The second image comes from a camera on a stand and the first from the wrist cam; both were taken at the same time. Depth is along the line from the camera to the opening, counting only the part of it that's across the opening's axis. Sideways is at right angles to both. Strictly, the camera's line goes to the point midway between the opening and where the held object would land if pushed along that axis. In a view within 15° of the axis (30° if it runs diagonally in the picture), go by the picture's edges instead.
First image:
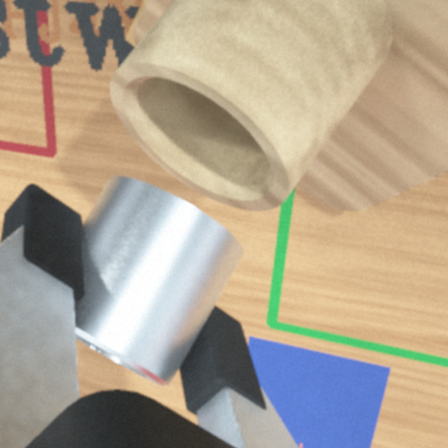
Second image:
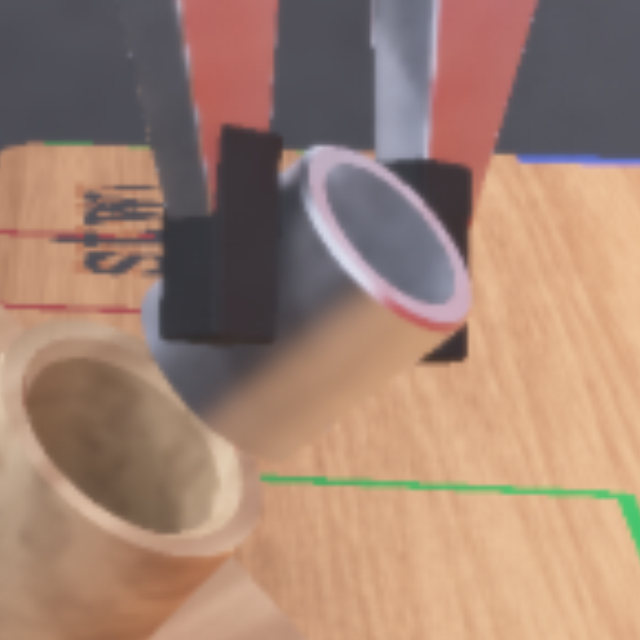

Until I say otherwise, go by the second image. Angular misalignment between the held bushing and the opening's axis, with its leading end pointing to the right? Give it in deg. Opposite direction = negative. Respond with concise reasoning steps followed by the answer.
Leading end at (225, 368)
20 mm back along its center line: (369, 251)
If it were straight, that would be at (342, 239)
The difference has a component of 28.0 px to the right
At about 10.25 px/mm, that's 28.0 / 10.25 = 2.7 mm
Its tail end leans asin(2.7 / 20) = 8° that way, so its leading end points to the left
=> -8
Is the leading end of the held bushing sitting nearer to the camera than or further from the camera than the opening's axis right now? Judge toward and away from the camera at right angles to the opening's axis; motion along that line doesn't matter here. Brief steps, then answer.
The second image: leading end at (225, 368), opening at (132, 435)
The first image: leading end at (175, 217), opening at (195, 141)
Let g be the gap along the axis, d the offset away from the second image's camera, and s the offset to the right in the second image
s ≈ 2.6 mm
In the second image it looks 11.2 mm out along the axis: 0.82 g + 0.58 d = 11.2
In the first image it looks 4.5 mm across the axis (right is positive): 0.98 d + 0.17 s = 4.5
Solving: g = 10.7 mm, d = 4.1 mm
=> further
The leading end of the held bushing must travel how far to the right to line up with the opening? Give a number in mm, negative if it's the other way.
-2.6
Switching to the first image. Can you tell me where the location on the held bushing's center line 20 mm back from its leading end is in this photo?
(108, 332)
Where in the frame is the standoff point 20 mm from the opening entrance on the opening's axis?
(118, 243)
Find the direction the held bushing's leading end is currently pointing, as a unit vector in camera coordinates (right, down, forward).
[0.50, -0.86, 0.10]
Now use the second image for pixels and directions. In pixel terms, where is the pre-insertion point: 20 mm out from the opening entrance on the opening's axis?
(242, 311)
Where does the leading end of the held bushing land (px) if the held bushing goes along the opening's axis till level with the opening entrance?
(166, 434)
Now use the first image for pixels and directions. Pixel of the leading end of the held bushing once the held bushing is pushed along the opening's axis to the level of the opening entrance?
(215, 163)
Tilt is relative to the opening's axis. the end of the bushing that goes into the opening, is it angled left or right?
left
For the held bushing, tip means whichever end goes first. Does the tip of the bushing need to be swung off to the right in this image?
Yes.
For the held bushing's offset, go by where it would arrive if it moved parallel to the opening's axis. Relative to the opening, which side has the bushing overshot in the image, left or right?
Right
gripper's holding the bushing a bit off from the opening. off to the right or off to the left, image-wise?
to the right
